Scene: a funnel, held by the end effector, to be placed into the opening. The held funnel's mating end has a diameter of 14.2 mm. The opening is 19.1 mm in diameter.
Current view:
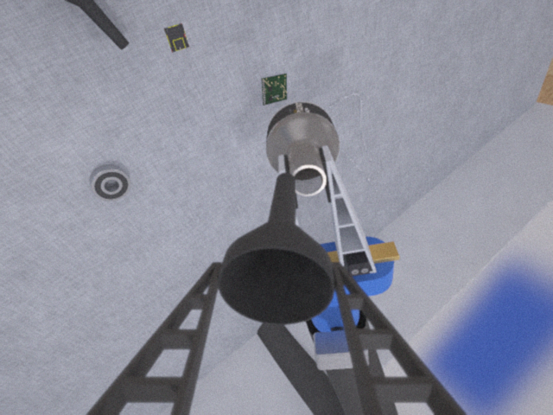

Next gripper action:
Tilt the funnel's back end 4° right, pivoting on its tip. Shift the funnel 13 mm right and 5 mm farther from the camera. Then slide it straight in.
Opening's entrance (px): [308, 181]
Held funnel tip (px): [285, 180]
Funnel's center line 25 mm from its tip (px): [283, 204]
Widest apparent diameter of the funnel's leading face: 19 px
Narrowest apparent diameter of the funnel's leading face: 16 px
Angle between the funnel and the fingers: 9°
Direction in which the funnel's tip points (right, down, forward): [0.07, -0.58, 0.81]
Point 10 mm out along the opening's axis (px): [309, 189]
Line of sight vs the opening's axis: 30°
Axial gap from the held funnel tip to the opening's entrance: 5 mm
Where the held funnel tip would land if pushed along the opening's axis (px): [285, 176]
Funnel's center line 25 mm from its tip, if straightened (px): [287, 204]
